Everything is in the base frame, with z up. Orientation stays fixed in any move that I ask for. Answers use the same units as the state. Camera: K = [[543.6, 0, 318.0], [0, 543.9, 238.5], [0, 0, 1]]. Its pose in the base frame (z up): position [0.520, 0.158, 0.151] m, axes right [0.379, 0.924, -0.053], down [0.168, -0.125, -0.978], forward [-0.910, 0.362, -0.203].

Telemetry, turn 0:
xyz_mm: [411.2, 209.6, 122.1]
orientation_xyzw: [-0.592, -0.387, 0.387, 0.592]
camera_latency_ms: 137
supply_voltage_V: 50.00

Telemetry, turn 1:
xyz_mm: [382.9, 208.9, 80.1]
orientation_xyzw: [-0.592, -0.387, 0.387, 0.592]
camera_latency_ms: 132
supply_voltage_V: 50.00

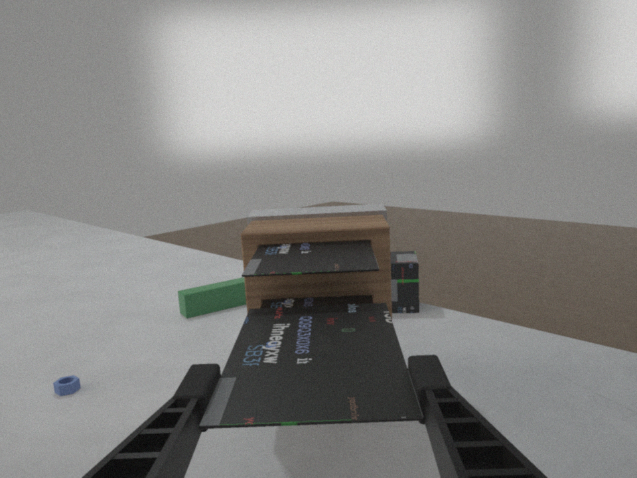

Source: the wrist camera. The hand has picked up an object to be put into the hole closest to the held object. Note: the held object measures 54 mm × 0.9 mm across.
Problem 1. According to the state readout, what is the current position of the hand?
[382.9, 208.9, 80.1]

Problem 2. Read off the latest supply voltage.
50.00 V

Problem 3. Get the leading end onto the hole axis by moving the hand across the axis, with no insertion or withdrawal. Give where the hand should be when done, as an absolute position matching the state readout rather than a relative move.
[382.0, 206.8, 79.9]
